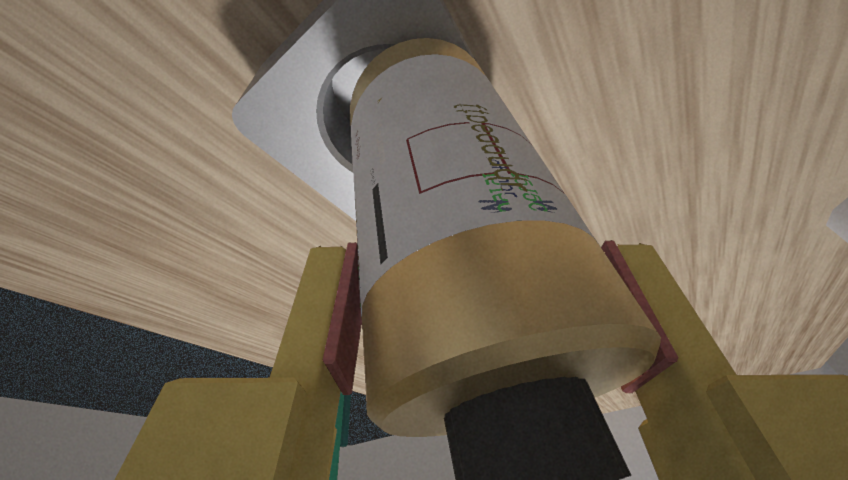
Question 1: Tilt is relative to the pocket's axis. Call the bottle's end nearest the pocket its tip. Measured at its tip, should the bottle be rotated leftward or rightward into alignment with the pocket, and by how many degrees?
Rightward, 5°
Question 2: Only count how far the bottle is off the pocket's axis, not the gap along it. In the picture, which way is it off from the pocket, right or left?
right
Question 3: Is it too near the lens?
Yes
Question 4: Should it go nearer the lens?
No
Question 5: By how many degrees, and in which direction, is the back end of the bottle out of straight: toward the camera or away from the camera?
2°, away from the camera
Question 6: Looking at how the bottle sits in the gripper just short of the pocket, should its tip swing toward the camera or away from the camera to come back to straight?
Its tip should swing 2° away from the camera.
